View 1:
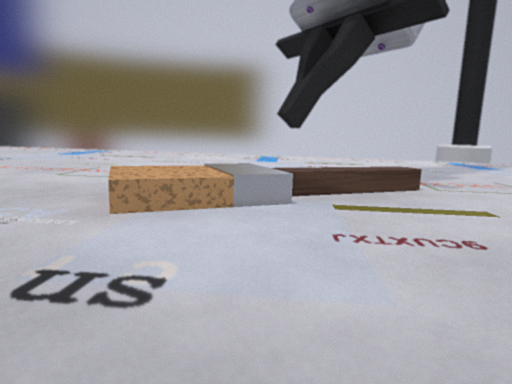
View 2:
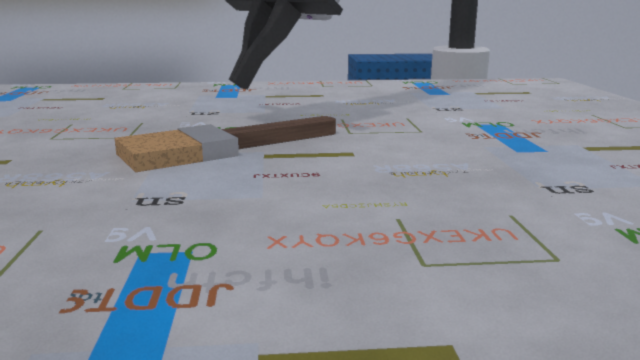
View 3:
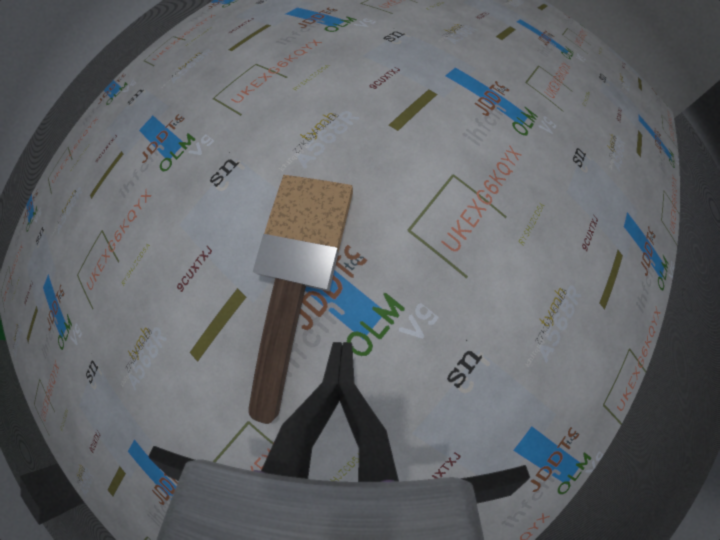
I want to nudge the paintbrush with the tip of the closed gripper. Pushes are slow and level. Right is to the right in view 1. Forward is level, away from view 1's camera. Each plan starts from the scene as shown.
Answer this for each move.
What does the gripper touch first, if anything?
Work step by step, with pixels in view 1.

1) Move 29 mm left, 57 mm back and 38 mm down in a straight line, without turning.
Path of the gripper's tip: (288, 121) to (236, 195)
Height above the table: 38 mm to 0 mm
After 49 mm, a finger hits the paintbrush at (252, 164).
Answer: The paintbrush

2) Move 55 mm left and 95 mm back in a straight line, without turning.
Path of the gripper's tip: (288, 121) to (157, 105)
Height above the table: 38 mm to 38 mm
Nothing is in the way.
Answer: Nothing

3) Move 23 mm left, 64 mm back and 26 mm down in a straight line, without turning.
Path of the gripper's tip: (288, 121) to (247, 172)
Height above the table: 38 mm to 12 mm
After 60 mm, a finger hits the paintbrush at (261, 166).
Answer: The paintbrush

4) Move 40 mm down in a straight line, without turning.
Path of the gripper's tip: (288, 121) to (285, 184)
Height above the table: 38 mm to -2 mm
After 34 mm, a finger hits the table at (289, 179).
Answer: The table
